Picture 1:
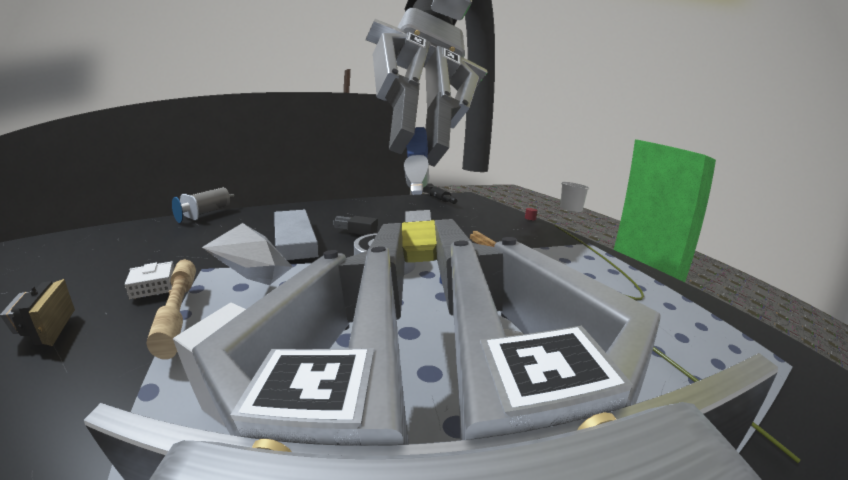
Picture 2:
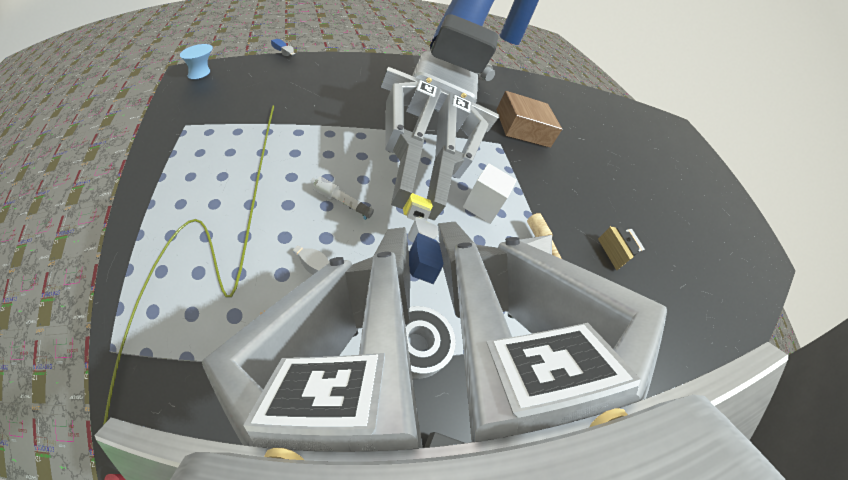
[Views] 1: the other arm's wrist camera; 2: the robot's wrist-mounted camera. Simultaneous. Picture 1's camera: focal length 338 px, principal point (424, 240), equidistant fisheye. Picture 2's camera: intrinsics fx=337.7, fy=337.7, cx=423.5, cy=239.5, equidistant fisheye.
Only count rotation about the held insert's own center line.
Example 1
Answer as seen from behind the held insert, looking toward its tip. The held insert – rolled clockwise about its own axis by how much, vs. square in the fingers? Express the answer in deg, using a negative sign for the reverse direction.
+31
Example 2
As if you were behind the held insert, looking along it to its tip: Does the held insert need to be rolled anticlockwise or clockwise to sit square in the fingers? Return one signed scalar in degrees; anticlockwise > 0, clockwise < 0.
+31
